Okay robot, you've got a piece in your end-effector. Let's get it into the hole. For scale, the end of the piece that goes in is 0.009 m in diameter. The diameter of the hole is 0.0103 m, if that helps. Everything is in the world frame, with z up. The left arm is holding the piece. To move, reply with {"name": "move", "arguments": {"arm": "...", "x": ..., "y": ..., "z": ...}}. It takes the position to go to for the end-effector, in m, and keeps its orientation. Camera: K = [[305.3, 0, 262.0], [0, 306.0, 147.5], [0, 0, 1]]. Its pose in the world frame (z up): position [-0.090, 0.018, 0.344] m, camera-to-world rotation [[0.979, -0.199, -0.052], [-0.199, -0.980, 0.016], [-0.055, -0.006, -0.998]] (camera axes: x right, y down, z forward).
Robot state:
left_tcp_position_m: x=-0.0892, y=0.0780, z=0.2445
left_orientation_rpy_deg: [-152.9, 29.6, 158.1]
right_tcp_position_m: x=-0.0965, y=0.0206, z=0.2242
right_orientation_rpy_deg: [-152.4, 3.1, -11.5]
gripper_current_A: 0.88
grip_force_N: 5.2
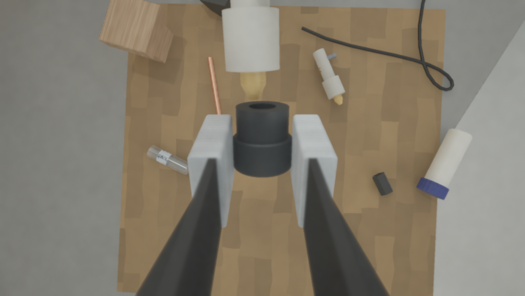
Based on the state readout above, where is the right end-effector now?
x=-0.0965, y=0.0206, z=0.2242
